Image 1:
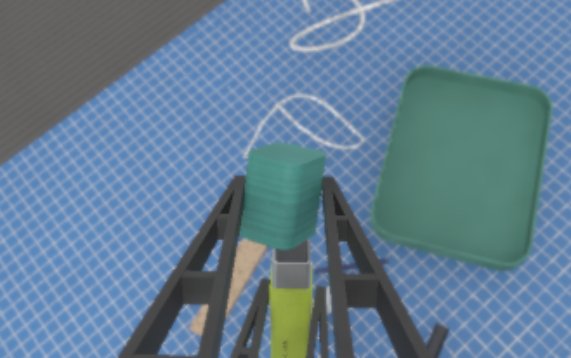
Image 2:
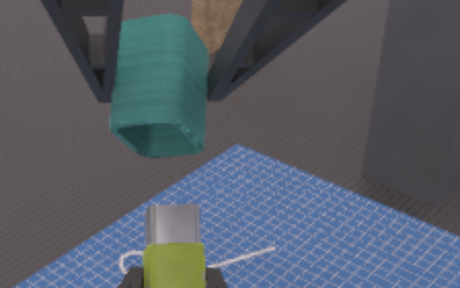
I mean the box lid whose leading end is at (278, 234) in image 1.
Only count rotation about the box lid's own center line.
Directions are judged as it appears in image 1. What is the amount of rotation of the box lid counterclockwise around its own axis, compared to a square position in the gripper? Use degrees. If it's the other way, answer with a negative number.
-27
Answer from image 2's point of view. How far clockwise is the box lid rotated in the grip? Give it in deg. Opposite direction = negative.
-27
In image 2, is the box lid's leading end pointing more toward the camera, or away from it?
toward
